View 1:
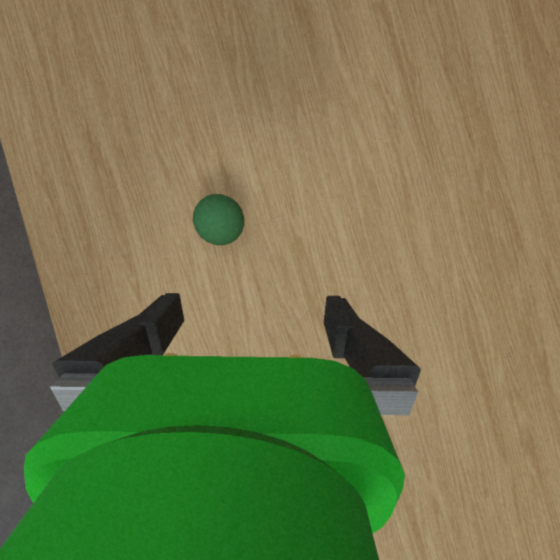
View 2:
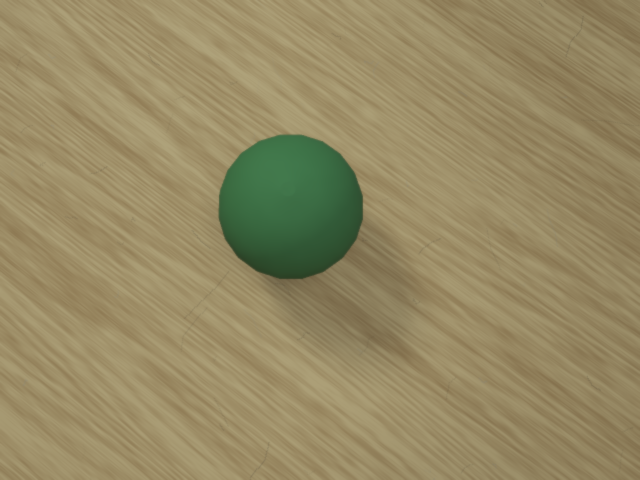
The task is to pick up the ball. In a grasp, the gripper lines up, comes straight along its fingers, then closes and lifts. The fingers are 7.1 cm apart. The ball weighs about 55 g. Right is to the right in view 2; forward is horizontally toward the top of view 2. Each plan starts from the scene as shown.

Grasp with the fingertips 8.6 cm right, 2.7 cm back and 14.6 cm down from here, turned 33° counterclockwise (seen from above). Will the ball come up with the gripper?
Yes

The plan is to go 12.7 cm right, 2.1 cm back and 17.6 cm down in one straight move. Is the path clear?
No
